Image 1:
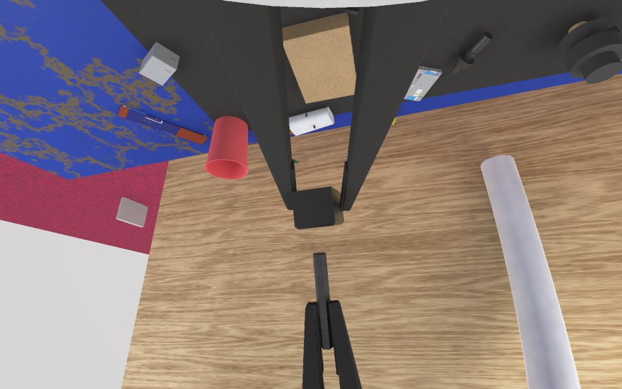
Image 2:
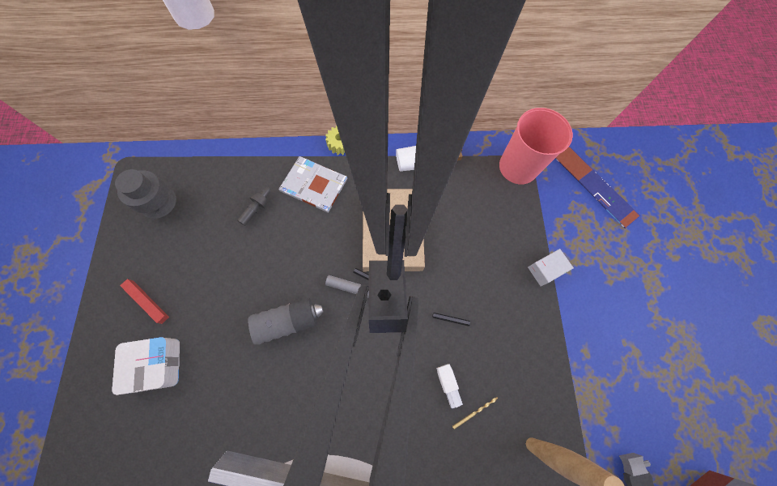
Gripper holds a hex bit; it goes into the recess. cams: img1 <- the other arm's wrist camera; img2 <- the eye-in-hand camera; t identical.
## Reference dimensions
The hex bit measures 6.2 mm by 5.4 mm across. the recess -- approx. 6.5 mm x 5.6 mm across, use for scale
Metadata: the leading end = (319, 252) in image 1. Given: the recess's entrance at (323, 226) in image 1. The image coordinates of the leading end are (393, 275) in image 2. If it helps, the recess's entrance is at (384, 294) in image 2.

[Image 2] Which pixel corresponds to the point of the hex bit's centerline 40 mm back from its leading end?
(399, 212)
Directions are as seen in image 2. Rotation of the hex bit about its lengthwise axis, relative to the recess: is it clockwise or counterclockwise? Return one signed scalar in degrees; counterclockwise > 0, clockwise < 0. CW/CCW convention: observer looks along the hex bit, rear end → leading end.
-1.0
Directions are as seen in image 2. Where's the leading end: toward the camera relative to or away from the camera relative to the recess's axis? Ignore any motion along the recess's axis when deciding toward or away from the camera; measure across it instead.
Away
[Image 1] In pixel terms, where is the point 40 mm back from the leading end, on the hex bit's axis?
(327, 343)
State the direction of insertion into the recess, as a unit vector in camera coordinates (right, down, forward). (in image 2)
[-0.02, 0.60, 0.80]
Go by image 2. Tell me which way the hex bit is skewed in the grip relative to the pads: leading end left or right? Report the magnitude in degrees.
Left, 1.7 deg
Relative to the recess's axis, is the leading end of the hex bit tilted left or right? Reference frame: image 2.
Left
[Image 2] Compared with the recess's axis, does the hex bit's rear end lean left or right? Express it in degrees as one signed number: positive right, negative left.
1.7
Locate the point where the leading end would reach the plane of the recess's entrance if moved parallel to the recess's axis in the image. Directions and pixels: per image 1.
(316, 227)
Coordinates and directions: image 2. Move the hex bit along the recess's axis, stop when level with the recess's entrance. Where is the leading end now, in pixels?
(393, 288)
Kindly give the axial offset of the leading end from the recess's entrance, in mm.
12 mm
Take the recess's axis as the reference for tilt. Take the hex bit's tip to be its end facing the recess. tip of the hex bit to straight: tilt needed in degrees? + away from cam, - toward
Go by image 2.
+2.2°
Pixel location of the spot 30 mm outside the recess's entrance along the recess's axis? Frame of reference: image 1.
(331, 295)
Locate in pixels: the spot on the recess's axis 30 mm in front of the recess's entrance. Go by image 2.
(384, 258)
